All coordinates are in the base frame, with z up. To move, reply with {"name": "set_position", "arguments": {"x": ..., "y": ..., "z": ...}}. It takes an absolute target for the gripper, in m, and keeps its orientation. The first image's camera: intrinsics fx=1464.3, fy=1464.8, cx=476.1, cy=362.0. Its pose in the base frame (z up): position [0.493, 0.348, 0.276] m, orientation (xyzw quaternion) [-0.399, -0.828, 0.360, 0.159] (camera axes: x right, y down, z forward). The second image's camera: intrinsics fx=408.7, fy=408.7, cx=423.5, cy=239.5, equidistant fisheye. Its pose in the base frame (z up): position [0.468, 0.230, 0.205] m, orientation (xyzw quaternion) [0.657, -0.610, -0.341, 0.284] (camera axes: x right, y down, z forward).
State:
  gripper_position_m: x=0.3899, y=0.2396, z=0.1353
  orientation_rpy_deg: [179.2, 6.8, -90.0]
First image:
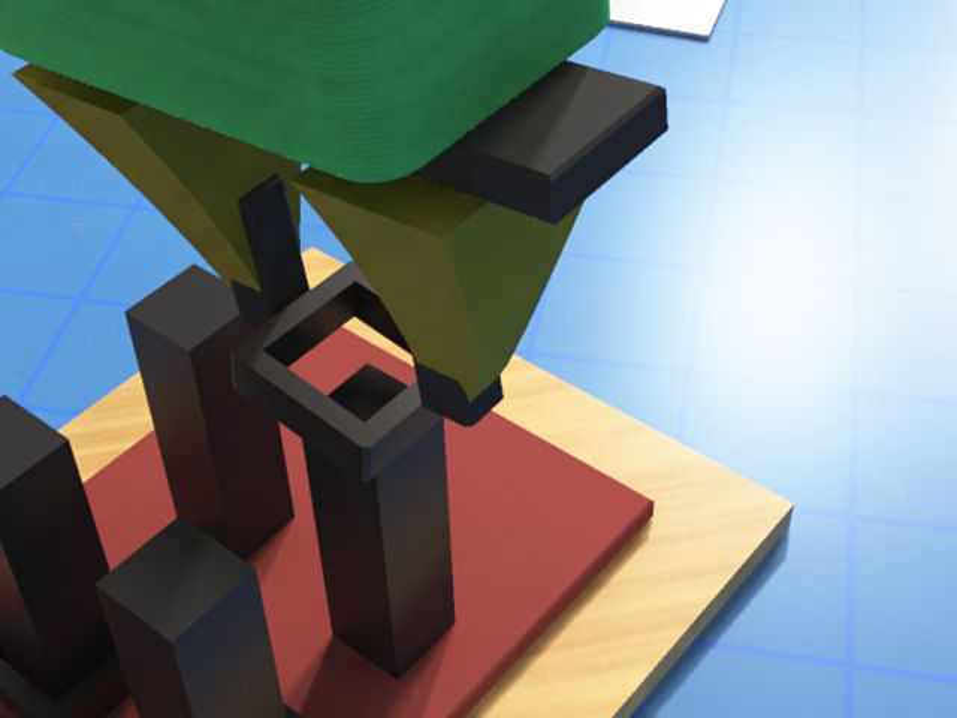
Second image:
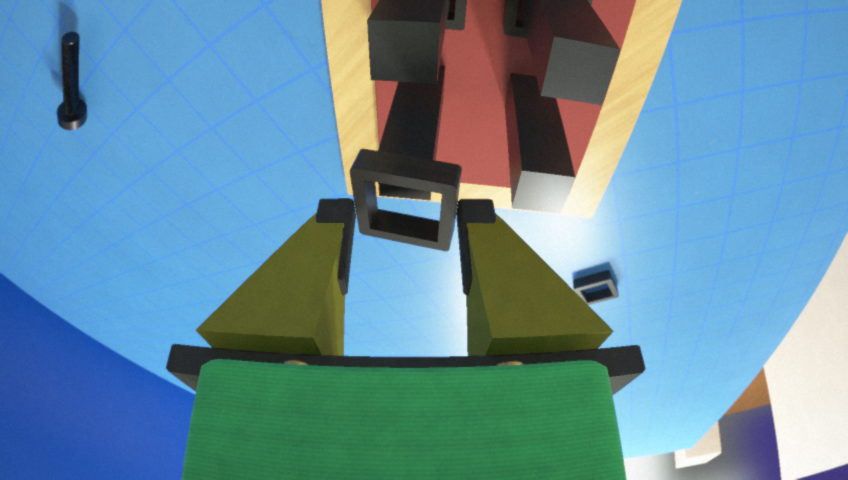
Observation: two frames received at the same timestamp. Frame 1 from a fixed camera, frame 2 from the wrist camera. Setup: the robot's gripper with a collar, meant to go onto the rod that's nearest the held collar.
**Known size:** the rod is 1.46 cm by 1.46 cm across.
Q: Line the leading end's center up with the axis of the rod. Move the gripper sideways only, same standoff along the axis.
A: {"name": "set_position", "arguments": {"x": 0.3900, "y": 0.2416, "z": 0.1353}}
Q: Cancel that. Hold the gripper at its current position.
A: {"name": "set_position", "arguments": {"x": 0.3899, "y": 0.2396, "z": 0.1353}}
